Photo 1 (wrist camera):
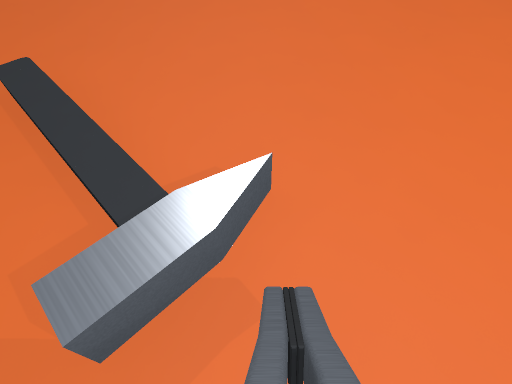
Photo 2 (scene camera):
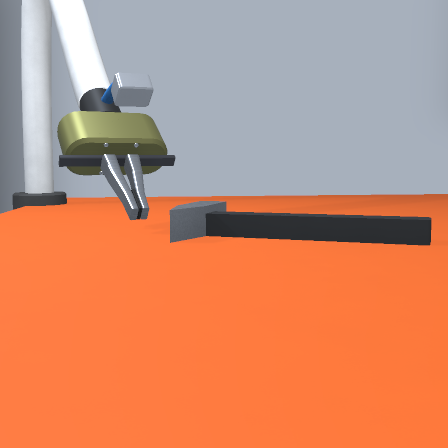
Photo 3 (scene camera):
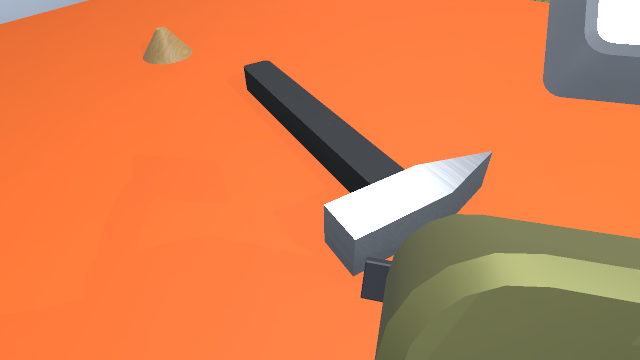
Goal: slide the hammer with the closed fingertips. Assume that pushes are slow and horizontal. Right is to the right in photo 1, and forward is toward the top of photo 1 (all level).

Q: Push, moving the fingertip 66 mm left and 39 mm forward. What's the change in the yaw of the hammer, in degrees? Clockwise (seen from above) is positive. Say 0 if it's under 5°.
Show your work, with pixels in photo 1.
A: The push goes from [287, 305] to [142, 222].
In photo 1, it goes mostly left.
The center of mass is at [153, 233]. Projected to the push's height, it's at [149, 227].
The push's line passes through the center of mass.
Pushing left, through the center of mass, slides it with almost no turn.
Answer: 0

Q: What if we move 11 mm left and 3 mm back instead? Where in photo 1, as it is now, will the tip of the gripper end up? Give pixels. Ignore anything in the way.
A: [260, 312]

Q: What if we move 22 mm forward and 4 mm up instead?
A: [285, 248]
